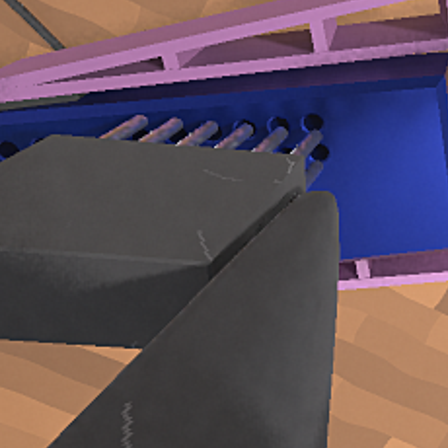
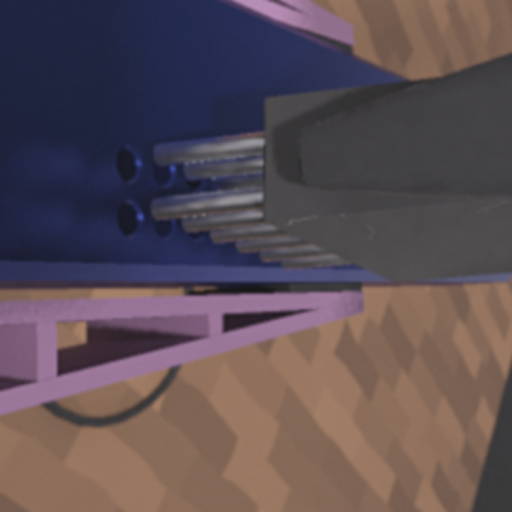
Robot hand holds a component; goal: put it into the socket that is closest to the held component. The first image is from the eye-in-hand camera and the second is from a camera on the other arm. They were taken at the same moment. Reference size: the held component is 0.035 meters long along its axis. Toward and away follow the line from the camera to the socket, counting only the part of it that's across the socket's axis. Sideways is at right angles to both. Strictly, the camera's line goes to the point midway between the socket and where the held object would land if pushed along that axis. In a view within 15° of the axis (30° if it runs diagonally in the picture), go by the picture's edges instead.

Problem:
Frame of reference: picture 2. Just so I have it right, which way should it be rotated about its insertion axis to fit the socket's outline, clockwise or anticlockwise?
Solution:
Anticlockwise
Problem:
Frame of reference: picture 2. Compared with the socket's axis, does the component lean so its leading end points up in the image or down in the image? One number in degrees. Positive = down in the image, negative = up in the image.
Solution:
1
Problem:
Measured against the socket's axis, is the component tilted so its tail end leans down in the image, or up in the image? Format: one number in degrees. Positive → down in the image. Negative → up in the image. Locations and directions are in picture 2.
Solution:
-1
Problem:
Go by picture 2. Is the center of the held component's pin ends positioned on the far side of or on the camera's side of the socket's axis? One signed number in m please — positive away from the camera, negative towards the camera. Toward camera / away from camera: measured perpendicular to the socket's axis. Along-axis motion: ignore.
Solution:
-0.0015
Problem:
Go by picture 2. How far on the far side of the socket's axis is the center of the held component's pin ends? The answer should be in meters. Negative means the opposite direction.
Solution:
-0.0015
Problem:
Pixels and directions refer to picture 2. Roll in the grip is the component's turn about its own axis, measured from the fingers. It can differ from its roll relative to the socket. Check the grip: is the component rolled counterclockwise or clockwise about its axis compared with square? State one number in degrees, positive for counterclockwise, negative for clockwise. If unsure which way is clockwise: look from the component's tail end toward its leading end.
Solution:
-9
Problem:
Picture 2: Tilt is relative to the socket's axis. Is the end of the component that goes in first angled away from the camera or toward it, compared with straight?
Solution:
toward
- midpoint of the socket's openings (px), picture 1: [231, 146]
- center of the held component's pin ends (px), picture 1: [230, 143]
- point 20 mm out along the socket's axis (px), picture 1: [163, 212]
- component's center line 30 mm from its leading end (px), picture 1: [82, 269]
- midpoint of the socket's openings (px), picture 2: [211, 201]
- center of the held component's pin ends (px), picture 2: [229, 213]
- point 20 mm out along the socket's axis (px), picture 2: [387, 186]
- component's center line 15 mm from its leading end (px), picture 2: [368, 199]
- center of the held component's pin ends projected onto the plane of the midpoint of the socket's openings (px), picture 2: [204, 215]
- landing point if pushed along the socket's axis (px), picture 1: [238, 136]
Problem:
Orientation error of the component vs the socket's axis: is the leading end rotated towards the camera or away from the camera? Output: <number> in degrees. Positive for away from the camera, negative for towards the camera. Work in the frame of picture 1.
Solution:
-5
